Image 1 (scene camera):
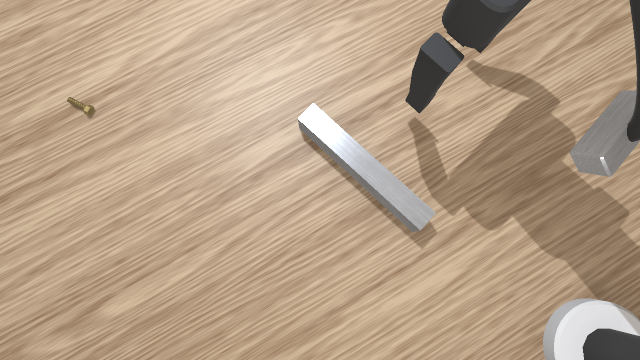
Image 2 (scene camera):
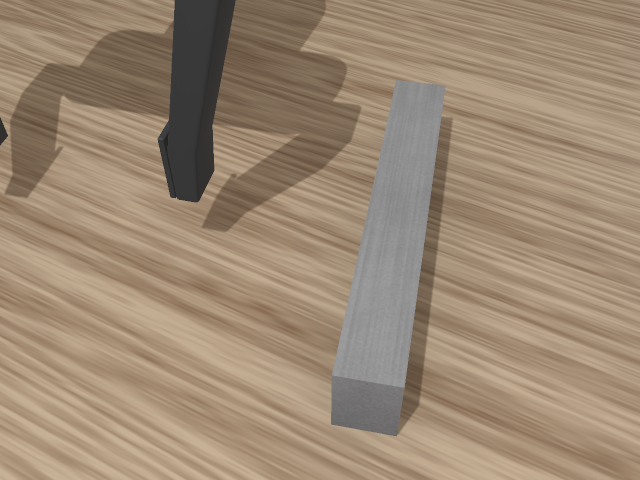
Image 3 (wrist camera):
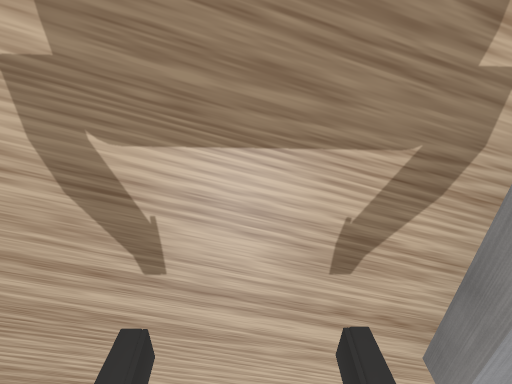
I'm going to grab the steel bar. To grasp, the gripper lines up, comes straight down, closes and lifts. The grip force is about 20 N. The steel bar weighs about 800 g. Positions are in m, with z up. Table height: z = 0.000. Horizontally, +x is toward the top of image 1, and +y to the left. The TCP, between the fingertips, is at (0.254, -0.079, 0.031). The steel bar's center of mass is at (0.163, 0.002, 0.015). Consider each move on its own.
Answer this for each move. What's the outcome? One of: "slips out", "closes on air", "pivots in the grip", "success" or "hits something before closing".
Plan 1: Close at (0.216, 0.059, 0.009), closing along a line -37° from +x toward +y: pivots in the grip
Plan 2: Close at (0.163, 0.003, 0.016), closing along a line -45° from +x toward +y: success
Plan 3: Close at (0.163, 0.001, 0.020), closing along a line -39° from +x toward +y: success
